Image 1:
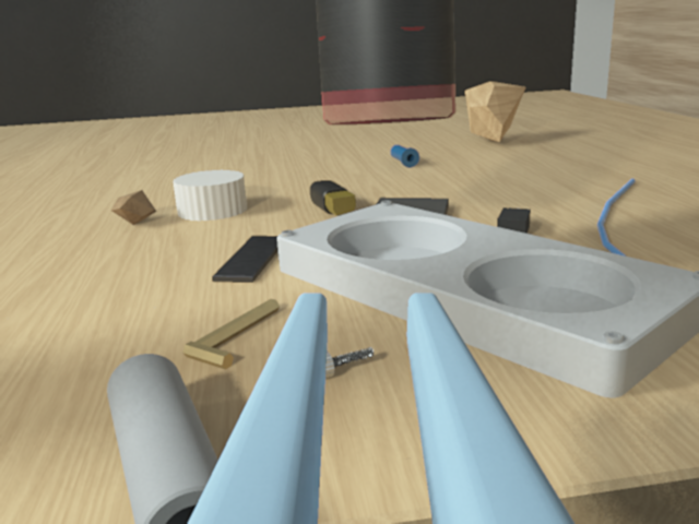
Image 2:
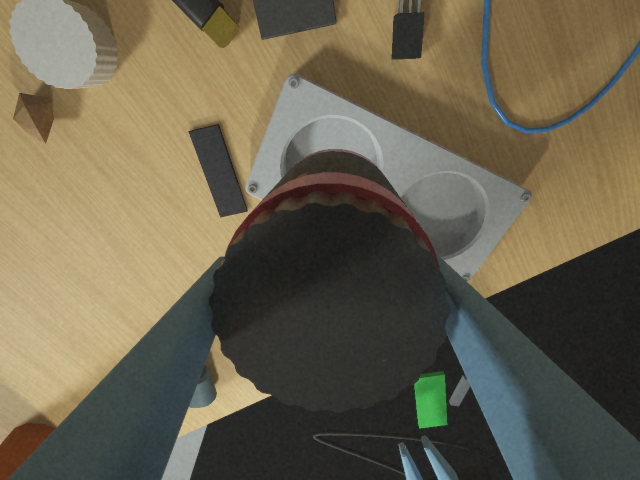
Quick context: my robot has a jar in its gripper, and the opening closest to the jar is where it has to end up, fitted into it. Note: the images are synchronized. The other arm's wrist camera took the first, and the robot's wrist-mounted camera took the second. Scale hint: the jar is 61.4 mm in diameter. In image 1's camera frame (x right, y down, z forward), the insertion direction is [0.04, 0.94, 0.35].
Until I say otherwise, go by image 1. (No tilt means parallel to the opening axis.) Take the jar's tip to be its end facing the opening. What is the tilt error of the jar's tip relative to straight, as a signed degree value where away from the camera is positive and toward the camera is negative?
-6°
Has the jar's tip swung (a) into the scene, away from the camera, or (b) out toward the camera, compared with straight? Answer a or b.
b
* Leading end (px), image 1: [389, 120]
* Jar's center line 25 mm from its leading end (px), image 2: [333, 220]
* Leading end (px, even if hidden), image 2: [334, 207]
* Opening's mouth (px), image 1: [396, 235]
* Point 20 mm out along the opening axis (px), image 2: [332, 177]
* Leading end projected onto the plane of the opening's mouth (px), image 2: [331, 177]
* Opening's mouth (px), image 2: [331, 169]
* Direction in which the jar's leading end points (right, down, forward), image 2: [0.06, -0.34, 0.94]
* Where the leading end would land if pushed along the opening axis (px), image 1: [392, 239]
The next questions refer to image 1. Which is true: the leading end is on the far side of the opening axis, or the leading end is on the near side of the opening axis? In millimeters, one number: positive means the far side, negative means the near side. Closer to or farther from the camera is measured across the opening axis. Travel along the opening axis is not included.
-5.5
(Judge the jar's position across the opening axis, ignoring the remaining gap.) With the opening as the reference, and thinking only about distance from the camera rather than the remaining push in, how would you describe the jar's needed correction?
Further from the camera
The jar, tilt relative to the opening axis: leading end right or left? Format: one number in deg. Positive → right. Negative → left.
1
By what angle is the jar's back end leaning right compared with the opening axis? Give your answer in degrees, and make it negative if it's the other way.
-1
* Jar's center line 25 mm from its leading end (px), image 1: [387, 65]
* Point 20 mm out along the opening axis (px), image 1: [395, 197]
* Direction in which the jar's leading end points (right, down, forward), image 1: [0.06, 0.97, 0.24]
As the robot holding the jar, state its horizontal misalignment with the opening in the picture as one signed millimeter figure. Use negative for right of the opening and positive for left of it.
+2.0 mm
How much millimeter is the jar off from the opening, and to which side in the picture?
2.0 mm to the left
